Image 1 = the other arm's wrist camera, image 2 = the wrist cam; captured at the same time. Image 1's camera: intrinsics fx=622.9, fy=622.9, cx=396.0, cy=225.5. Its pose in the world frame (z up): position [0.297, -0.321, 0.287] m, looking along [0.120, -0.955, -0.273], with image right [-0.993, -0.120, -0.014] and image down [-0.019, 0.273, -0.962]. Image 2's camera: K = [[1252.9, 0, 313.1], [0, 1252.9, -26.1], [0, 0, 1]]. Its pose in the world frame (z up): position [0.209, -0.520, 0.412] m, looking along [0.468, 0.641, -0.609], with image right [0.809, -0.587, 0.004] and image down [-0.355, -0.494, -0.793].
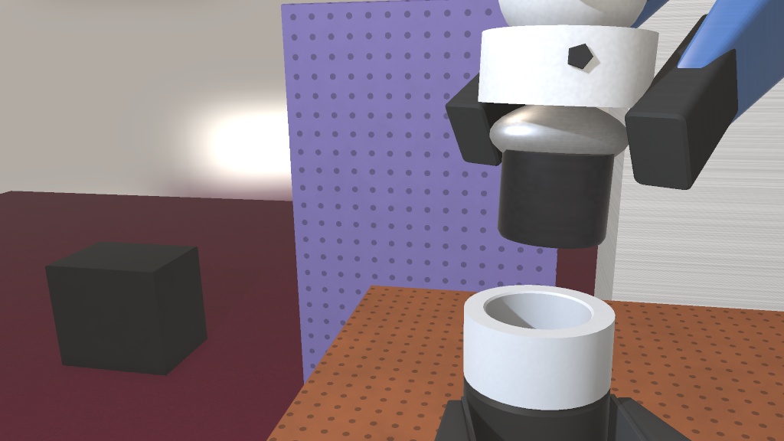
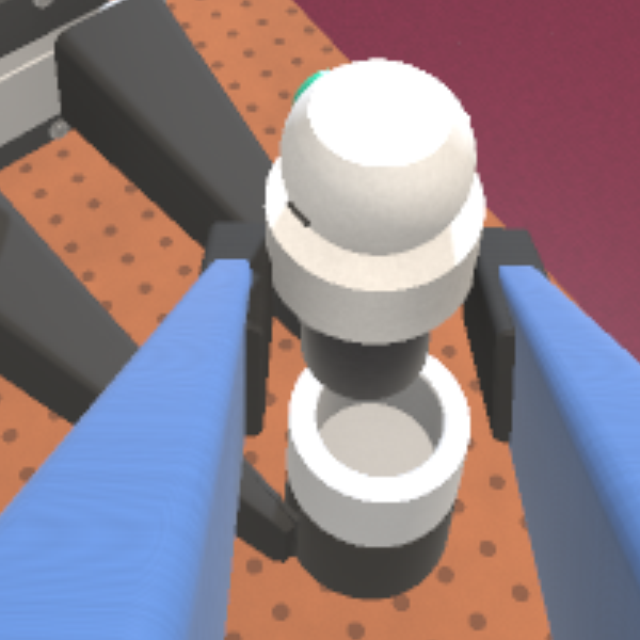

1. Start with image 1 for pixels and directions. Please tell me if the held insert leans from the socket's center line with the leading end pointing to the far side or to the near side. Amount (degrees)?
near side, 2 degrees

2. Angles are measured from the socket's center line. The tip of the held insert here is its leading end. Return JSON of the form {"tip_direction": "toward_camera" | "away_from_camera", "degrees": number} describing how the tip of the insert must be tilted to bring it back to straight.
{"tip_direction": "away_from_camera", "degrees": 2}

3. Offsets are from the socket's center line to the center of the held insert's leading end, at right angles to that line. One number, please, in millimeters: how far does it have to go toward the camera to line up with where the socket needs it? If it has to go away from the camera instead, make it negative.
-3.6 mm

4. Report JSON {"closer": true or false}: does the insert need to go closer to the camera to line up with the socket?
{"closer": false}

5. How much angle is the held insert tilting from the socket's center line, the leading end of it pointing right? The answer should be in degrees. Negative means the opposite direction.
-3

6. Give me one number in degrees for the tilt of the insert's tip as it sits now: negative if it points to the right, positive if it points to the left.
+3°

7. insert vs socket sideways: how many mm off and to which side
1.8 mm, right

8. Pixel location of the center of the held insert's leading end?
(550, 236)

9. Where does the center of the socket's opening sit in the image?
(537, 308)

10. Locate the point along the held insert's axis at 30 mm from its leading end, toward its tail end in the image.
(564, 65)

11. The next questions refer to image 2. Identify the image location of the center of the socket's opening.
(379, 415)

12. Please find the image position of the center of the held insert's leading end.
(364, 344)

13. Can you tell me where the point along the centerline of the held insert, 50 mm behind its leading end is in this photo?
(379, 122)

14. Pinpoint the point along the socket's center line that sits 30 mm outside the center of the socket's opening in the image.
(394, 298)

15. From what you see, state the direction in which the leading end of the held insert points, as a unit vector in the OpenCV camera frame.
[-0.01, 0.75, 0.67]

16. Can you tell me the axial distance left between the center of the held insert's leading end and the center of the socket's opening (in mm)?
15.4 mm

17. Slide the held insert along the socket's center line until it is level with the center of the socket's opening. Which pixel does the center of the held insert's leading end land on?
(358, 402)

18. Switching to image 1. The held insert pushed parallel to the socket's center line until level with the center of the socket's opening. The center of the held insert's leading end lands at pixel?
(547, 315)

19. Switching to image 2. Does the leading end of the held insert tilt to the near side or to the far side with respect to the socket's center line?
far side

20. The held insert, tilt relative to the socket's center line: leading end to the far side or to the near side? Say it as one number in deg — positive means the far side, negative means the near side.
3
